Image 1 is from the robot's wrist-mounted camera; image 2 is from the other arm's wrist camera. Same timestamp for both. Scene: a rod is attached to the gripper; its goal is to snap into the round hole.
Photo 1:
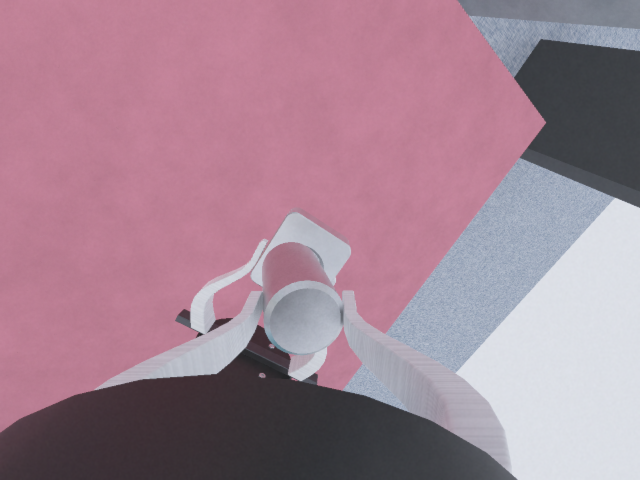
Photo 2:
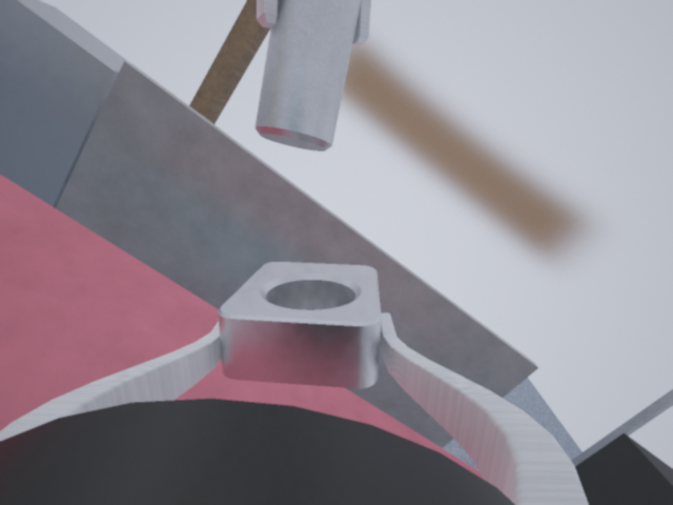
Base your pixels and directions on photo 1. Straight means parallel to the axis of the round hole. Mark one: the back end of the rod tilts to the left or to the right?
right
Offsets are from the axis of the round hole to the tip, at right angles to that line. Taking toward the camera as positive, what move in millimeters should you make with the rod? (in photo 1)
-18.6 mm
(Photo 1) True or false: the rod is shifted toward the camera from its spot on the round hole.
True
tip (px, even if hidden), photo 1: [290, 268]
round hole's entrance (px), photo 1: [297, 269]
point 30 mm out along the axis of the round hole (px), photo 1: [293, 286]
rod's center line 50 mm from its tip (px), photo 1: [303, 312]
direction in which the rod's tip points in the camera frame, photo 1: [-0.18, -0.24, 0.95]
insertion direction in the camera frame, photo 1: [0.02, -0.25, 0.97]
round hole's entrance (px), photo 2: [311, 289]
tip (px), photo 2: [293, 143]
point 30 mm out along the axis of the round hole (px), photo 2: [311, 206]
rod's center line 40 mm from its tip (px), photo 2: [313, 28]
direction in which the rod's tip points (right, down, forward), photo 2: [-0.20, 0.97, 0.15]
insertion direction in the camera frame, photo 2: [-0.02, 0.97, 0.25]
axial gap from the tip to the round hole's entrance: 51.3 mm
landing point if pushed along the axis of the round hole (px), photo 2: [294, 273]
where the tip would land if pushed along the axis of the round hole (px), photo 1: [298, 242]
